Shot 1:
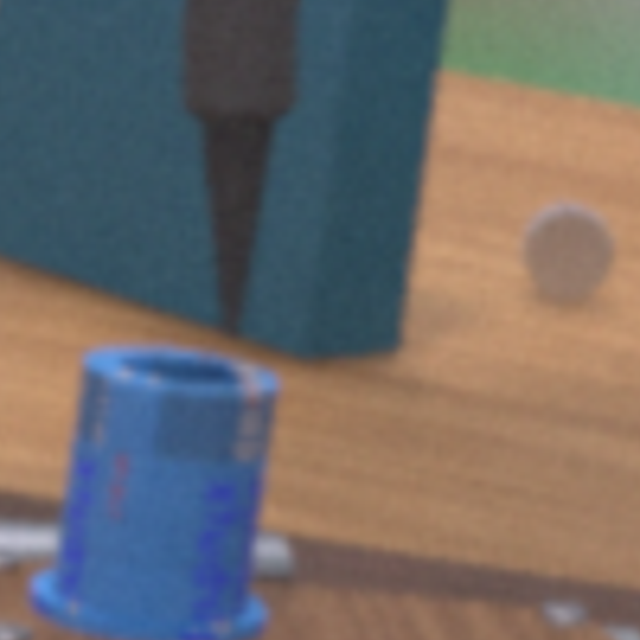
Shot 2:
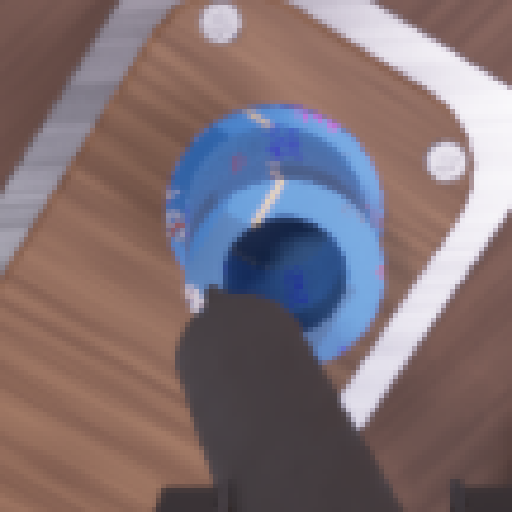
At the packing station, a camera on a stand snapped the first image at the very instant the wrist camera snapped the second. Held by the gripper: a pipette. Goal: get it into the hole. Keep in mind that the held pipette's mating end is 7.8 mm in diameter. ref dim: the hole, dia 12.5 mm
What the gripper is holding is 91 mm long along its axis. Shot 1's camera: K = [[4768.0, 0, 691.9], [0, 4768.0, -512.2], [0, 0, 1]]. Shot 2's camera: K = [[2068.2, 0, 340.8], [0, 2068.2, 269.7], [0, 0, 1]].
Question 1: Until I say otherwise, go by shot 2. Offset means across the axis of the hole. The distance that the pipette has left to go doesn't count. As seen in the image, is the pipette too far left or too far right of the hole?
Too far left
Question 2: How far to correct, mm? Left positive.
-7.2 mm
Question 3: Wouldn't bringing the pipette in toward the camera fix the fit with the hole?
No
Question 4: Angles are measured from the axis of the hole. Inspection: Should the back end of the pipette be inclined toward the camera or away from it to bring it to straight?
The back end should be inclined 3° away from the camera.
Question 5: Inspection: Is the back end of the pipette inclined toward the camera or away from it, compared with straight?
The back end is inclined 3° toward the camera.
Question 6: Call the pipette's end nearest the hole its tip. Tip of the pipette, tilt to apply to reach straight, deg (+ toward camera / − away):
3°
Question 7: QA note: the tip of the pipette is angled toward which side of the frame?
Left
